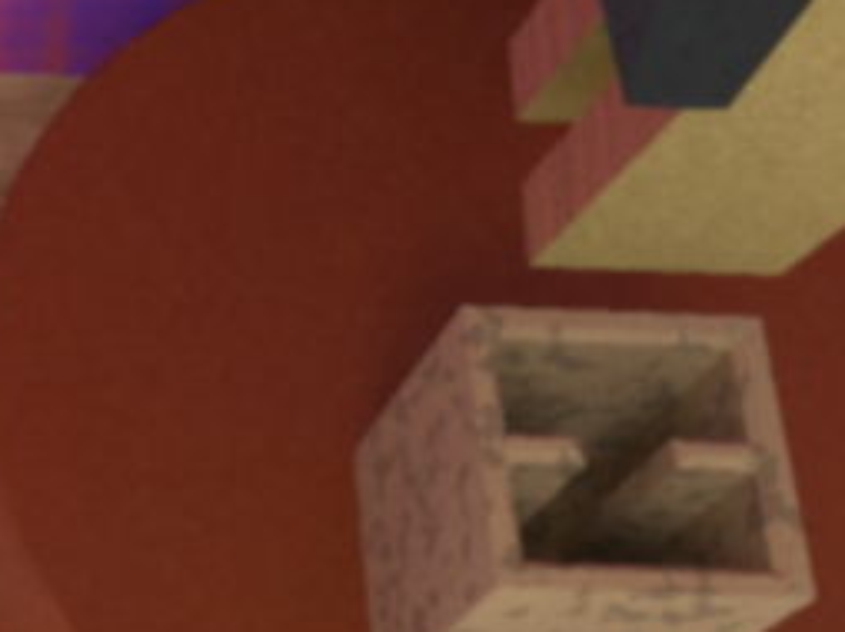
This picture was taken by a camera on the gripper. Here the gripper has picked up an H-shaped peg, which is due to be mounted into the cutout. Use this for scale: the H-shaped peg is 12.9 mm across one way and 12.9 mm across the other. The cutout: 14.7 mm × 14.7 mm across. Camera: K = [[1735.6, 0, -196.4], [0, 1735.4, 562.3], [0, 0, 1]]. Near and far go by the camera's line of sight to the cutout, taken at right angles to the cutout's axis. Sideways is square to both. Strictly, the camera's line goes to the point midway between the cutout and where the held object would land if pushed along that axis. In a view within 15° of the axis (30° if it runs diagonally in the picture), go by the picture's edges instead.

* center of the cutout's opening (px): [633, 447]
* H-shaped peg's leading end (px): [642, 156]
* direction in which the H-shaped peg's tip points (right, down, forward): [-0.02, 0.26, 0.97]
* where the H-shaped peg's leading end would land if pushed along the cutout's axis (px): [512, 316]
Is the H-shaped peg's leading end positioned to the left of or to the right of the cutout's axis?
left
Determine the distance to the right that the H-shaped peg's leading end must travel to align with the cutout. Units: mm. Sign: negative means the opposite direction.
10.4
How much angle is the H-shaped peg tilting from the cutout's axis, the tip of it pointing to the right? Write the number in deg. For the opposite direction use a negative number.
-4.3
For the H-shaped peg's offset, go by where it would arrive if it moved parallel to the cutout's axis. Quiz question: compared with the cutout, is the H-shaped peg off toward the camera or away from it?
Away from it
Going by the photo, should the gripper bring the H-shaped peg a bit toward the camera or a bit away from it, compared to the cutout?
A bit toward the camera, 2.0 mm.
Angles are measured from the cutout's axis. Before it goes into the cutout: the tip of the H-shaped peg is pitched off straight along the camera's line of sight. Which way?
Away from the lens
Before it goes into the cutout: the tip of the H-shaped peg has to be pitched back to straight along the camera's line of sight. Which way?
Toward the lens
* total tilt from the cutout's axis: 6.4 deg
